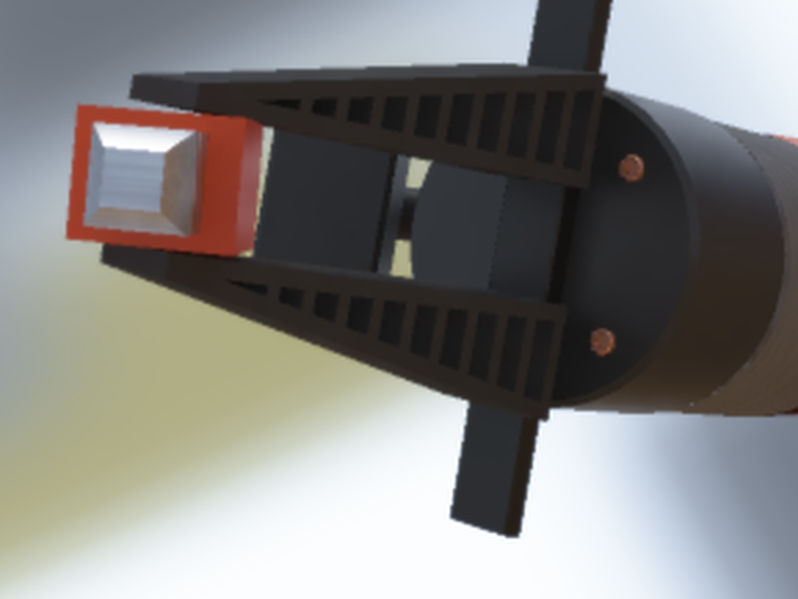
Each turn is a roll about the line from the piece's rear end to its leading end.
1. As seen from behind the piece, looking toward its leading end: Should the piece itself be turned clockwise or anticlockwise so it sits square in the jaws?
anticlockwise
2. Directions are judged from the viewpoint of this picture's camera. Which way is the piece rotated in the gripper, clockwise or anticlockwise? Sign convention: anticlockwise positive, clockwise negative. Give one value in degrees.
5
